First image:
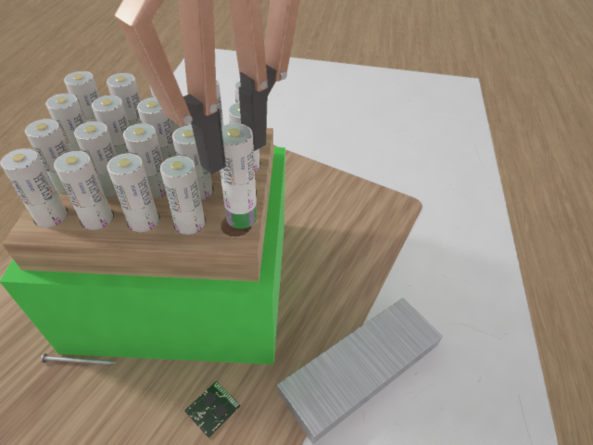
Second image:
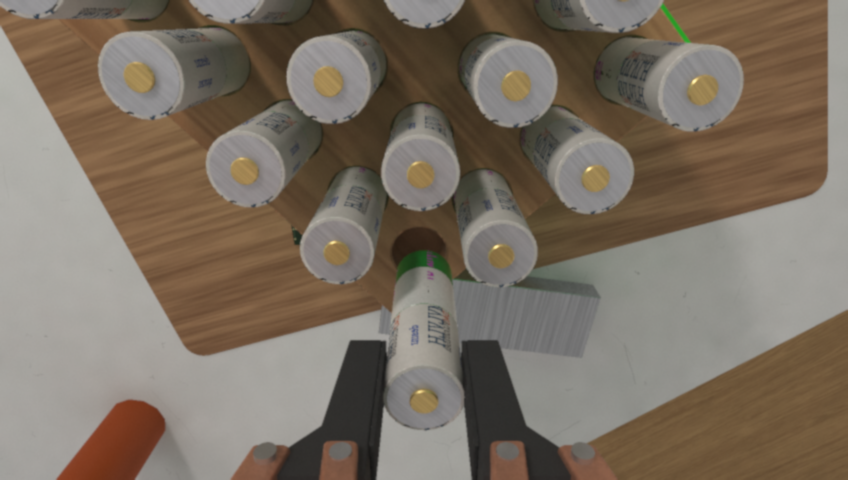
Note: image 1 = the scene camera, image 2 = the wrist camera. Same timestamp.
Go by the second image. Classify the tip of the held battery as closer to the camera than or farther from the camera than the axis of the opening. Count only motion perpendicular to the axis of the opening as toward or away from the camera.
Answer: farther
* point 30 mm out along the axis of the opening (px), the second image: (418, 289)
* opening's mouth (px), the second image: (419, 253)
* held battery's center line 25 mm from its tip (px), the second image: (423, 309)
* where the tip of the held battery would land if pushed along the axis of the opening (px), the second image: (423, 264)
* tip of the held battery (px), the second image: (423, 275)
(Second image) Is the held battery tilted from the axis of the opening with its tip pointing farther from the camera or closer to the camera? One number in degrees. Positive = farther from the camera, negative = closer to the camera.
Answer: 0
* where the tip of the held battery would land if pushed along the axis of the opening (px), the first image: (242, 226)
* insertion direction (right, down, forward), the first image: [-0.03, 0.68, 0.74]
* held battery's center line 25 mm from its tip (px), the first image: (239, 191)
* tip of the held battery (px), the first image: (241, 217)
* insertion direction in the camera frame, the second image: [0.00, -0.39, 0.92]
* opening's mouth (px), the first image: (236, 224)
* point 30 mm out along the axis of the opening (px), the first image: (232, 193)
